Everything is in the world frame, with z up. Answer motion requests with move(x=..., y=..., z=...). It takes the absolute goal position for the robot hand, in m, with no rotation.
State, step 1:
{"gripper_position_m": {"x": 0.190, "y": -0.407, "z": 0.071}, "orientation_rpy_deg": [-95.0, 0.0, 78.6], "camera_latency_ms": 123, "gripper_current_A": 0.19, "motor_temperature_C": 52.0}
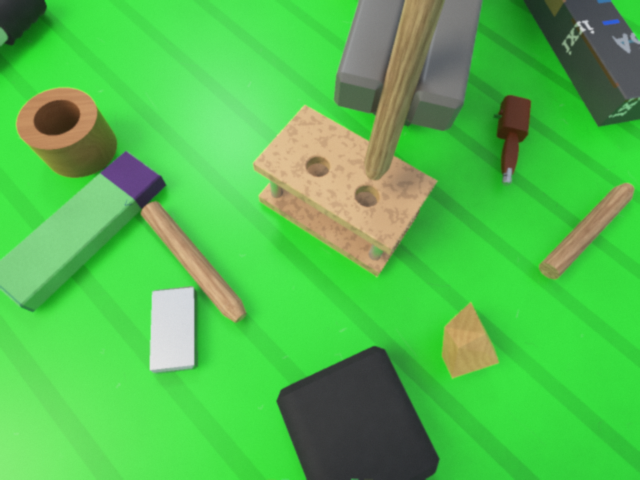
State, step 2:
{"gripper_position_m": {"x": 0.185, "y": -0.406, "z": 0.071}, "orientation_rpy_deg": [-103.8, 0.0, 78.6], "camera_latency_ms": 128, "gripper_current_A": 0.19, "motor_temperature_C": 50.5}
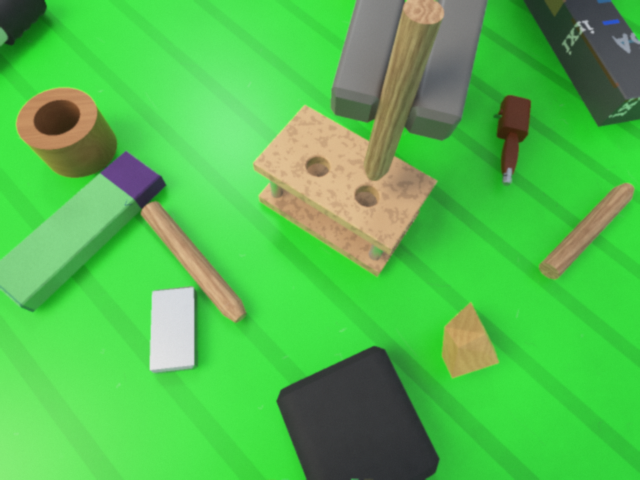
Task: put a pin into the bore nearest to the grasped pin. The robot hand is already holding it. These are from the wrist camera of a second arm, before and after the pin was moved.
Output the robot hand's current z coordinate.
0.071
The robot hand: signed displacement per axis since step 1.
{"x": -0.005, "y": 0.001, "z": 0.000}
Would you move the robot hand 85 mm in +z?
move(x=0.185, y=-0.406, z=0.156)
